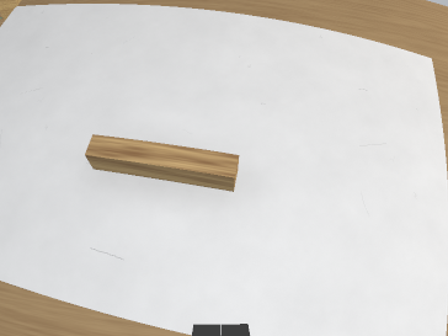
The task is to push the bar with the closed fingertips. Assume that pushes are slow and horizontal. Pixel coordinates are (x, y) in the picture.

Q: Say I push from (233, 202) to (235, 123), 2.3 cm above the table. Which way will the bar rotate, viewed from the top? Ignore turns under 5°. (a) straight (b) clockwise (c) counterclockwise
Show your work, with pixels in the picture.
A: In the picture, it goes mostly up.
The center of mass is at (161, 161). Projected to the push's height, it's at (159, 156).
The push's line passes right of the center of mass.
Pushing up, right of the center of mass, turns it counterclockwise.
Answer: c
